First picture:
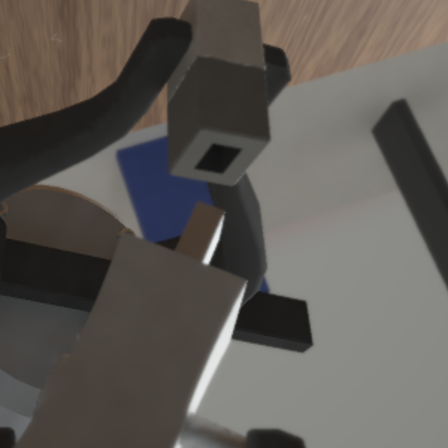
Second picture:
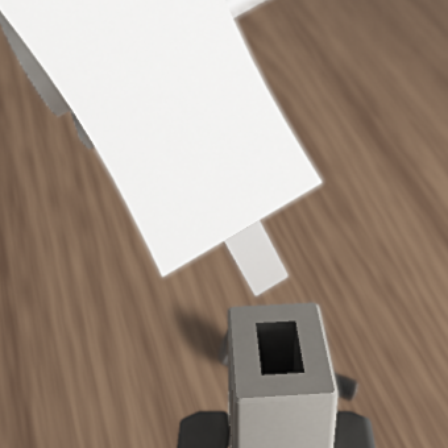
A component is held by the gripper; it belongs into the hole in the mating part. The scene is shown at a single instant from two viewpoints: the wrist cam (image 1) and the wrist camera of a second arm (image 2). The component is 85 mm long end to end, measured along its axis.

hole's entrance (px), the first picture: x=217, y=159
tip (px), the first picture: x=208, y=219
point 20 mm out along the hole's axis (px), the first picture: x=223, y=280
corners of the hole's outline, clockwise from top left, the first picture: x=212, y=143, x=243, y=148, x=222, y=174, x=193, y=168
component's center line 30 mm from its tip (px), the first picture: x=127, y=402
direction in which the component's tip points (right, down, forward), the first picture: [0.43, -0.68, 0.59]
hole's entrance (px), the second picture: x=279, y=346
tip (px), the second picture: x=261, y=268
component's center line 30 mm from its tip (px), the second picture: x=139, y=44
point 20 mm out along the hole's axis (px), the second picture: x=283, y=208
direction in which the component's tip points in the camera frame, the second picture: [0.38, 0.79, 0.48]
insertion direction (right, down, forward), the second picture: [-0.01, 0.88, 0.48]
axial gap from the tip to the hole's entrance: 11.2 mm
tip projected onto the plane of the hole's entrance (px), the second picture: x=259, y=342
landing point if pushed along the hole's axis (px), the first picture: x=206, y=153
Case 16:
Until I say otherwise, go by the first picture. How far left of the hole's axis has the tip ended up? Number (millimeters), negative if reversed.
1.7
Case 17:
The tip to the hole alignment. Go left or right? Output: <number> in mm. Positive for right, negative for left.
1.7
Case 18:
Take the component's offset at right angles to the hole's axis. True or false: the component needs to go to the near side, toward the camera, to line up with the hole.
False
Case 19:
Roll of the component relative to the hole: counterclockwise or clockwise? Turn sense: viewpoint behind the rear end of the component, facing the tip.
counterclockwise
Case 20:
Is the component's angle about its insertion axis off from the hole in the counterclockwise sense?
Yes.
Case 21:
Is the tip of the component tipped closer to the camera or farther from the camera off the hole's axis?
farther
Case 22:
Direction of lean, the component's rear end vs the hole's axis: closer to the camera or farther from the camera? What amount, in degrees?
closer, 9.0 deg
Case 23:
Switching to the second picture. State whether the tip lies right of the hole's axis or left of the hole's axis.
left
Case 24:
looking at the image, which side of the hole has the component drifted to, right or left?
left
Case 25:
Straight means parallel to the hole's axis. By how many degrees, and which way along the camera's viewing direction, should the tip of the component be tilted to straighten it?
3.2° toward the camera
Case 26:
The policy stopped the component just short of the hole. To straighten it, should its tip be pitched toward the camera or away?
Its tip should be pitched toward the camera.
